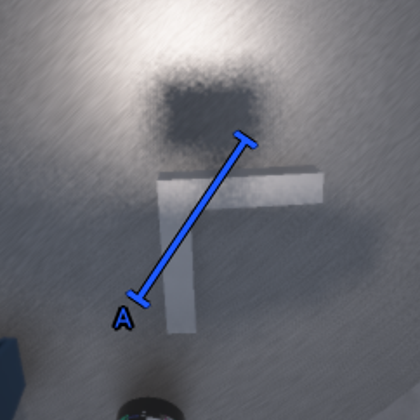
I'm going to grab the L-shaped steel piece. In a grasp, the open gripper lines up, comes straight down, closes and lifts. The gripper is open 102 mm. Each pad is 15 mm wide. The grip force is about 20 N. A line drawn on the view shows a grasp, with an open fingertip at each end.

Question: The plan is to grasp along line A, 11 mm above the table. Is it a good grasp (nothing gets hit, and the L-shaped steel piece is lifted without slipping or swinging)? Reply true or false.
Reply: false
